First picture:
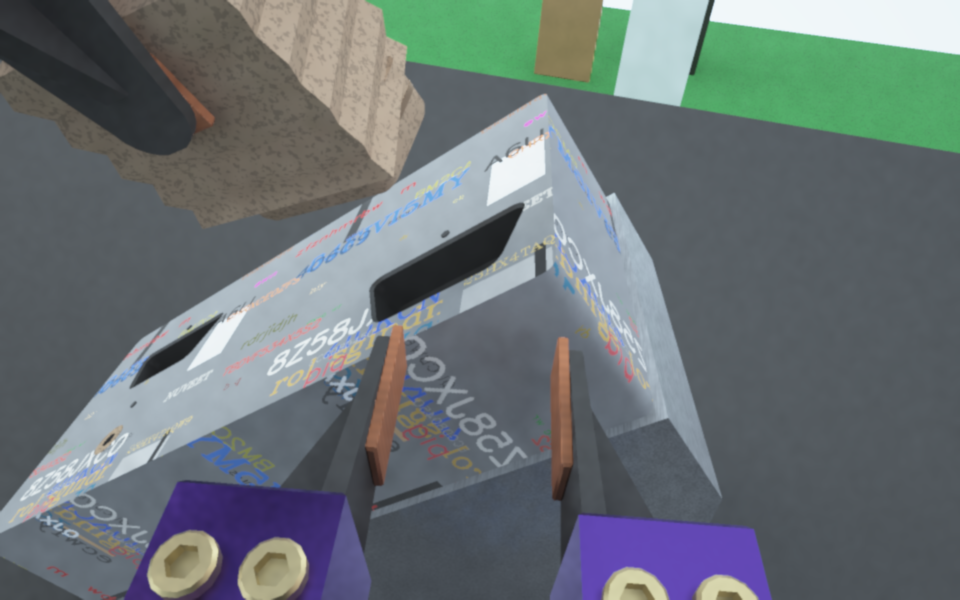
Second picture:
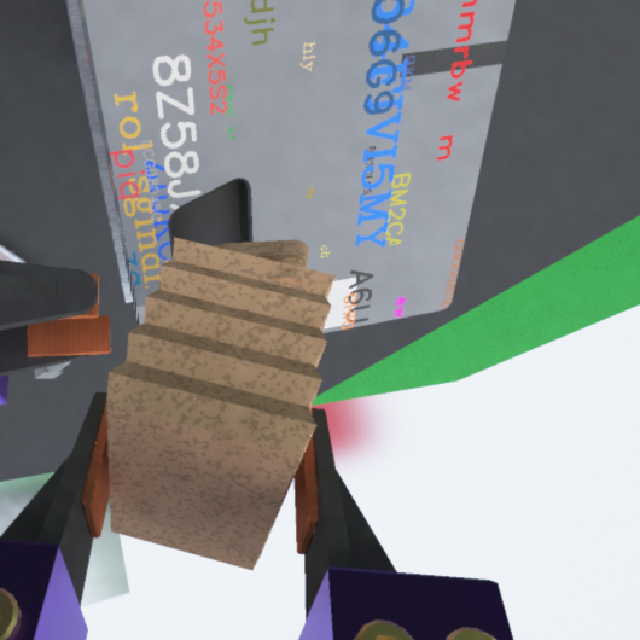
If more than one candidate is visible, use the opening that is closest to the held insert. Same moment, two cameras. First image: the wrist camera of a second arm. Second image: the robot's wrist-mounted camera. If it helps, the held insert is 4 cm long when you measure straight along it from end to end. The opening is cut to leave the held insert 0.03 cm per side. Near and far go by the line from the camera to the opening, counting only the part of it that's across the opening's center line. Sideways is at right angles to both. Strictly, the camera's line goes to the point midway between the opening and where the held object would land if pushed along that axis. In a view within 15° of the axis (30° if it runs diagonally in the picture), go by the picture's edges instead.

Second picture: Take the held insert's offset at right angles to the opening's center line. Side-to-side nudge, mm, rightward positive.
-1.6 mm

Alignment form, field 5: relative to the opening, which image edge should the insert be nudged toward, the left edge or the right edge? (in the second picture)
Left edge

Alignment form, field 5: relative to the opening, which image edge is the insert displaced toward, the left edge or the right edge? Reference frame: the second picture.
Right edge

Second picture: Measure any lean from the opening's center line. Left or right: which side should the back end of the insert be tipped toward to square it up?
Right

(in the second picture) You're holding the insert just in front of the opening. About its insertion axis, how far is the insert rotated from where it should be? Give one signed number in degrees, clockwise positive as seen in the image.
+11.0°

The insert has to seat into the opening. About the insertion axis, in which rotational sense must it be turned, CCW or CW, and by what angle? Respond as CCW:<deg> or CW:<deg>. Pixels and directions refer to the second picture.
CCW:11.0

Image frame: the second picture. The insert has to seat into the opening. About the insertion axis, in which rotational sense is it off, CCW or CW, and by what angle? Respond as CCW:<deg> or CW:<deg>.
CW:11.0

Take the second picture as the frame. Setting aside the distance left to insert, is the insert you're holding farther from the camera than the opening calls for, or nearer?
Nearer

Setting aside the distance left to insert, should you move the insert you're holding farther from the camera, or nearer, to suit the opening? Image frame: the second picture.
Farther

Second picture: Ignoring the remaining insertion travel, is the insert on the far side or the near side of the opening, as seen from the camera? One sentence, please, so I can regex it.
It is on the near side.
